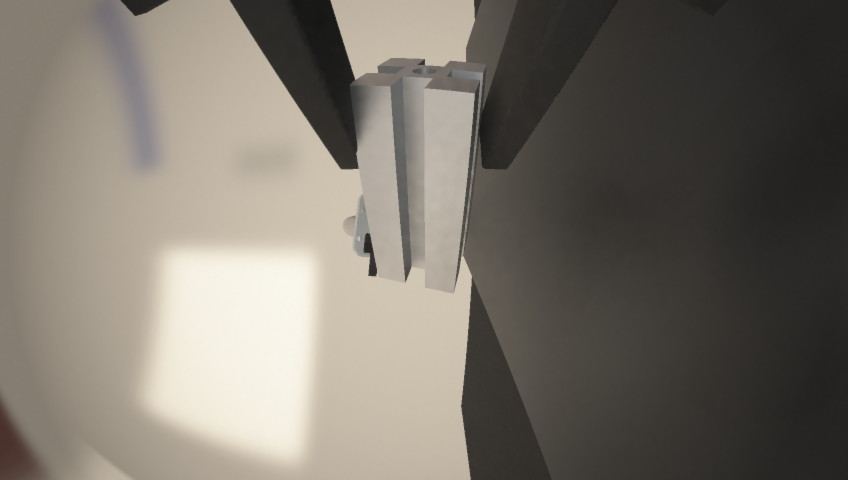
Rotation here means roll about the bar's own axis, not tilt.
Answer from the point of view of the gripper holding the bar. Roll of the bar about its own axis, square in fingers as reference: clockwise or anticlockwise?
Clockwise

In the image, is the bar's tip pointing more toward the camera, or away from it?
Away
